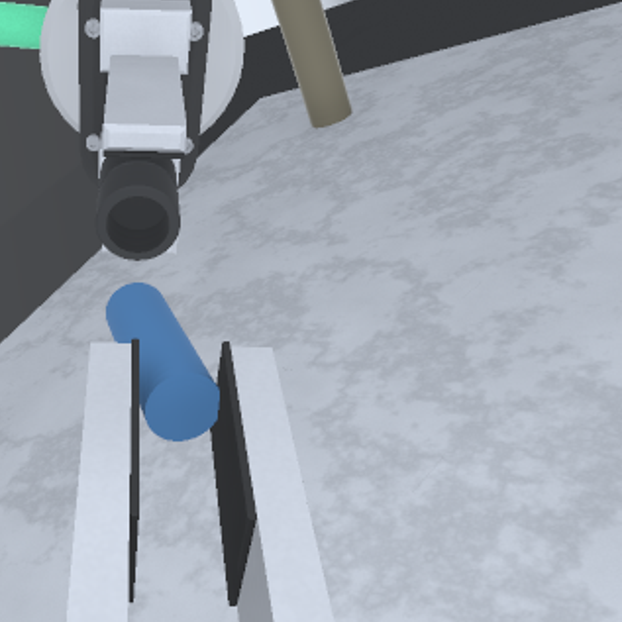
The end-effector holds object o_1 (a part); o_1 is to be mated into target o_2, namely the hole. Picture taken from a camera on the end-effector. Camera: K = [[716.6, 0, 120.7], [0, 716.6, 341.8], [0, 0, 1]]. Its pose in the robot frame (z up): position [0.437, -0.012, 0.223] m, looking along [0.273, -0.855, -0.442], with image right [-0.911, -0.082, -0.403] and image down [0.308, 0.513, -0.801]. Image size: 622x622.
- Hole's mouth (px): [137, 225]
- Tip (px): [135, 311]
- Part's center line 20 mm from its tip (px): [160, 360]
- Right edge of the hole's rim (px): [169, 225]
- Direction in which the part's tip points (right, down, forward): [-0.18, -0.44, 0.88]
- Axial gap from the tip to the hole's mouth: 25.0 mm
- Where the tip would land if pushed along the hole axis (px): [136, 241]

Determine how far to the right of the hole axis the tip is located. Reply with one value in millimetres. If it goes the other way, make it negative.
-0.3

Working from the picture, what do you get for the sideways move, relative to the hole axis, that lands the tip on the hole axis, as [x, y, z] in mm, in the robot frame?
[-1.9, 0.5, 3.5]

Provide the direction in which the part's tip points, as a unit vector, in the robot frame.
[0.27, -0.96, 0.04]

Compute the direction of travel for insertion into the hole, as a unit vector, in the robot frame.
[0.00, -0.99, 0.15]

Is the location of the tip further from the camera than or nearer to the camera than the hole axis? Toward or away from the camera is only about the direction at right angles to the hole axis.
Further

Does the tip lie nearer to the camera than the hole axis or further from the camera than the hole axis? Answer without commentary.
Further

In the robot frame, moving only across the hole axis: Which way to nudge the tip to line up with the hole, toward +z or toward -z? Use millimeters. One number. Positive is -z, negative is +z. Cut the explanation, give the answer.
-3.5

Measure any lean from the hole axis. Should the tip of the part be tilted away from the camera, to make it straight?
No

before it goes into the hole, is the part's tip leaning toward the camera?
no
